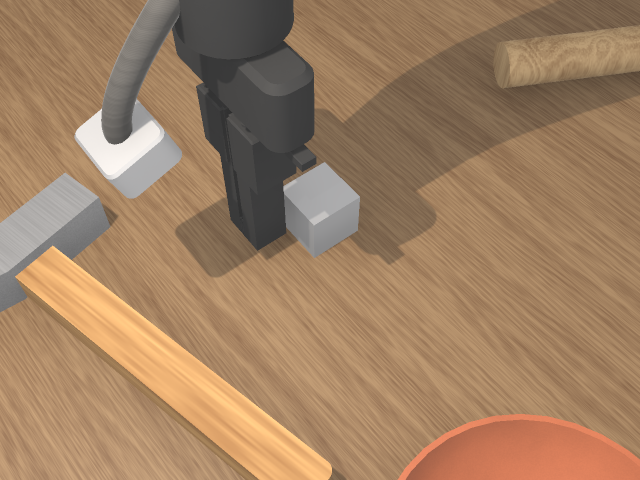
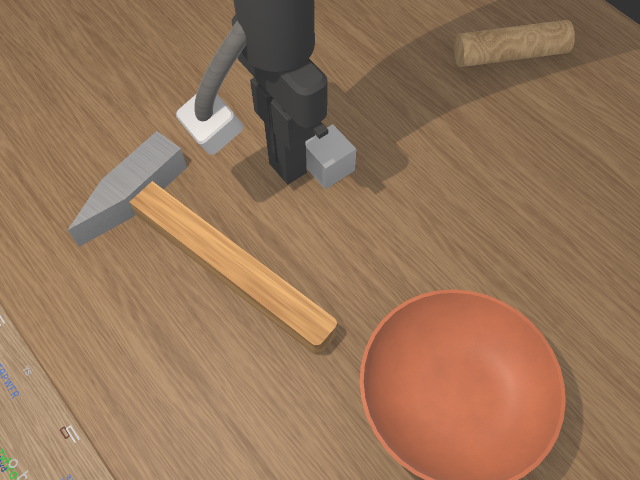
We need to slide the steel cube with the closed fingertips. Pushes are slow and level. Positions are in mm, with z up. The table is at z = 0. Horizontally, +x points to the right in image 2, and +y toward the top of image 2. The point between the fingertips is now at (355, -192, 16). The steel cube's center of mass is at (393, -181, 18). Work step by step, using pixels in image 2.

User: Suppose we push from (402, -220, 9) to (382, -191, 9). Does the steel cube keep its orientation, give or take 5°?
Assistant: Center of mass: (329, 157)
Path: (338, 197) to (316, 171)
Looking along the push, its line passes 16 mm left of the center of mass.
Pushing on the left turns it clockwise.
Answer: No
